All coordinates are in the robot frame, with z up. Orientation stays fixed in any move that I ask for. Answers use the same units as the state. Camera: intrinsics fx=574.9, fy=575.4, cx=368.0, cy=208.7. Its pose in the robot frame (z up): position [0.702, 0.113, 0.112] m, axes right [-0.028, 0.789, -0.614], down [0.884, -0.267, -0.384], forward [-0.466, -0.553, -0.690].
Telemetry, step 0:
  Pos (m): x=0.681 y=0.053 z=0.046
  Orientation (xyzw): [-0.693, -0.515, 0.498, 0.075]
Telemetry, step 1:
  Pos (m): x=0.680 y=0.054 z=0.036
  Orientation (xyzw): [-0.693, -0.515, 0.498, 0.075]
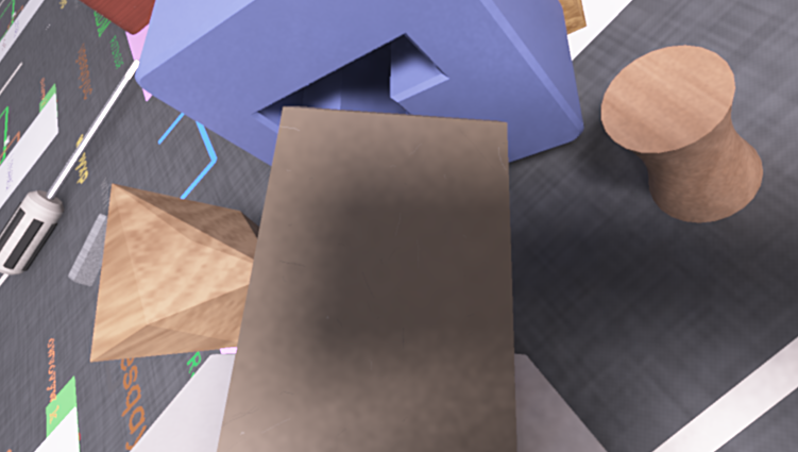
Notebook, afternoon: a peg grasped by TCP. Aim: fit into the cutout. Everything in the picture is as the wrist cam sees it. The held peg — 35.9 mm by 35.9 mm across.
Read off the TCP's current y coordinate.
0.054

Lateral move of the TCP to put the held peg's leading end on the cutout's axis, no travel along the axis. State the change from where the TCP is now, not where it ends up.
x=0.000 y=-0.005 z=-0.003

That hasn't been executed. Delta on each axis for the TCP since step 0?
x=-0.001 y=0.001 z=-0.010
